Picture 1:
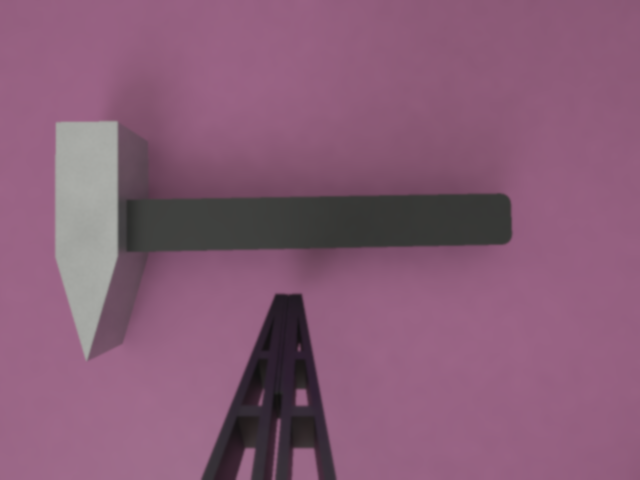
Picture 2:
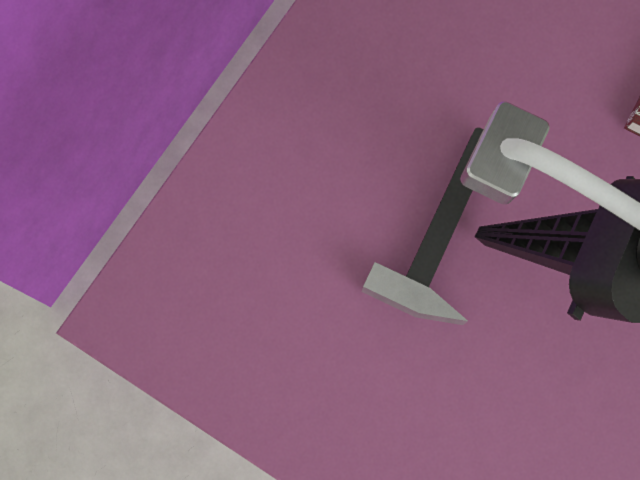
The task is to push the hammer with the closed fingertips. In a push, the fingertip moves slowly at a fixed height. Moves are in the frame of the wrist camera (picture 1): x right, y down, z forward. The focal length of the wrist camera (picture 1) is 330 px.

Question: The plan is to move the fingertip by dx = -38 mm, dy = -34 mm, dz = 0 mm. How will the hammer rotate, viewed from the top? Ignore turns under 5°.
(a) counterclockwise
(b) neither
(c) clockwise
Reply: a

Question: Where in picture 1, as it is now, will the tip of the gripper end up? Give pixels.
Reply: (194, 220)
